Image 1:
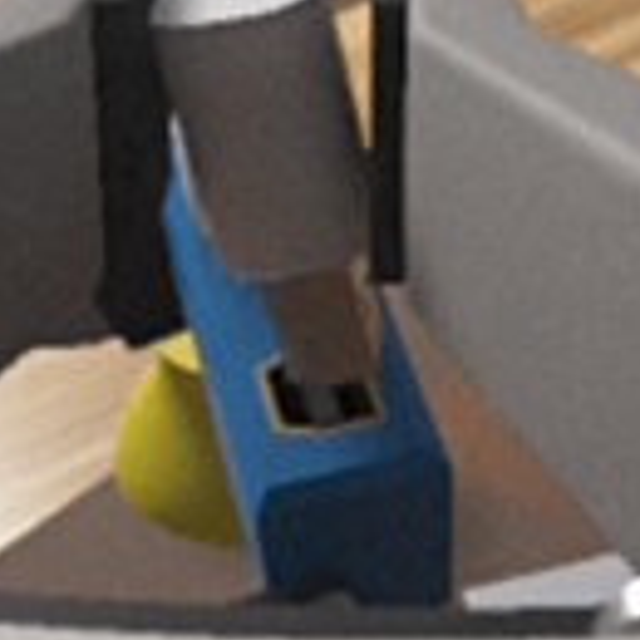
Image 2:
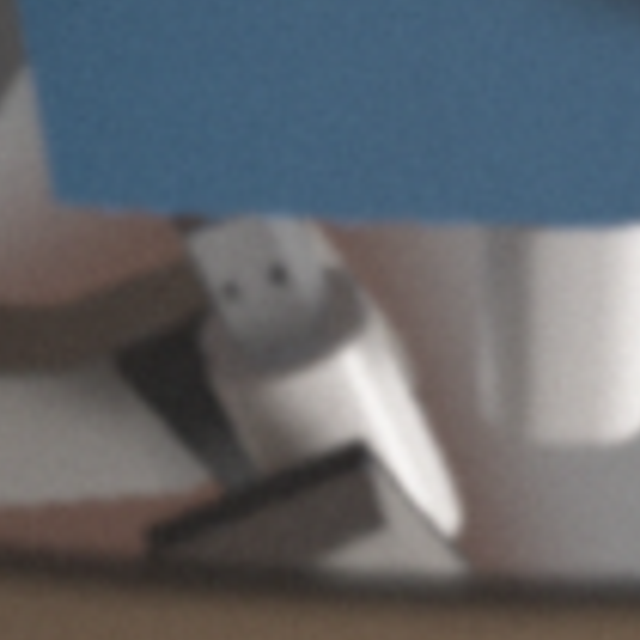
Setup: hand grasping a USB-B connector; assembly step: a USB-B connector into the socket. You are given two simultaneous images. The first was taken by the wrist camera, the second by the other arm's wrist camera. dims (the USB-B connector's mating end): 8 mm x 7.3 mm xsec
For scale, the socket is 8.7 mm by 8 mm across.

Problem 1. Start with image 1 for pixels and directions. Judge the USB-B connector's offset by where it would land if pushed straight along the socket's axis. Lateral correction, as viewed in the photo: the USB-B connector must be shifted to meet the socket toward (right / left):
Left

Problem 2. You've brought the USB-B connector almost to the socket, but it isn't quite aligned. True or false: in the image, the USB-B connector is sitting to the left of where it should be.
False

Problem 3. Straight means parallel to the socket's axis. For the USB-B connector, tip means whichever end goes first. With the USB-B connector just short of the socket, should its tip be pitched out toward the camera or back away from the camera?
Back away from the camera

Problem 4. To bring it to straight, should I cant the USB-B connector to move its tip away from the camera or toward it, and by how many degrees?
Tip away from the camera, 16°

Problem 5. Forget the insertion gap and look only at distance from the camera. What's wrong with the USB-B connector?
Too close to the camera.

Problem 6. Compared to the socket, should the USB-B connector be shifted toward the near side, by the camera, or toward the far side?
Toward the far side, 1 mm.

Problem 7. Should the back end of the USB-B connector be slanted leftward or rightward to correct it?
It should be slanted rightward.

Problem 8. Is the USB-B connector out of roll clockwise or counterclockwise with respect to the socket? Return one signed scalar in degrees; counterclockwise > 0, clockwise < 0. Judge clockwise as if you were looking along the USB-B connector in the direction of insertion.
-16

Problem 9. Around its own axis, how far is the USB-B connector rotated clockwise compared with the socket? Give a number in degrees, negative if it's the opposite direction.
+16
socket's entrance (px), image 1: [318, 387]
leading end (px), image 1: [336, 356]
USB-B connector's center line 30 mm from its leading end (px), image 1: [245, 27]
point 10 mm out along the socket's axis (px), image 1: [310, 313]
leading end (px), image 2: [220, 193]
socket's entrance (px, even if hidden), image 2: [227, 152]
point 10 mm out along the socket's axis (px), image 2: [238, 258]
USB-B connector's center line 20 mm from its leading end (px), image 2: [318, 398]
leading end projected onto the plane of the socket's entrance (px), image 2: [213, 136]
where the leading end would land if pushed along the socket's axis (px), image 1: [339, 393]
